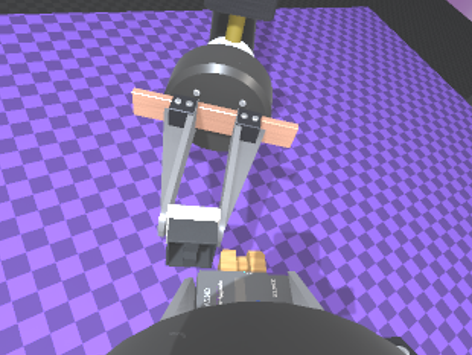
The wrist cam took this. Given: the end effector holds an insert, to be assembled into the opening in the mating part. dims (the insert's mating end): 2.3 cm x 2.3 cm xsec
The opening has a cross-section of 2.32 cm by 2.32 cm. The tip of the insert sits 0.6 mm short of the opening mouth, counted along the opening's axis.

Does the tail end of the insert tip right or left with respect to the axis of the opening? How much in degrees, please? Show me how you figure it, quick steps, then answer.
Tip at (238, 259)
20 mm back along its center line: (241, 294)
If it were straight, that would be at (241, 294)
The difference has a component of 0.0 px left
At about 1.96 px/mm, that's 0.0 / 1.96 = 0.0 mm
Its tail end leans asin(0.0 / 20) = 0° that way
Answer: 0°

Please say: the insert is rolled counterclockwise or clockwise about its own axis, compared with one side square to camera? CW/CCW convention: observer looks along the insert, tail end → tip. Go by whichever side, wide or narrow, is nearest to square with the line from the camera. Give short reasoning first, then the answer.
Across its tip, its midline runs from (220, 259) to (256, 260)
Square to the camera, that would run from (220, 260) to (257, 258)
So it's rolled about 11° clockwise
Answer: Clockwise
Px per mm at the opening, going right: 1.9
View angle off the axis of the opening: 59°
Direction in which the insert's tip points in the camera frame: [-0.05, -0.72, 0.69]
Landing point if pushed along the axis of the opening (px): (238, 258)
